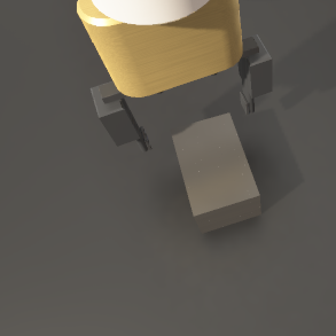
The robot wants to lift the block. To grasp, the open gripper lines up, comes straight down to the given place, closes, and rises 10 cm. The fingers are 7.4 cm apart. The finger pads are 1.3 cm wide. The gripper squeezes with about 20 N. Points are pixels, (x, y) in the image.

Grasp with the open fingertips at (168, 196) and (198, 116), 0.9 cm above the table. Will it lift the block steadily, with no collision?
No
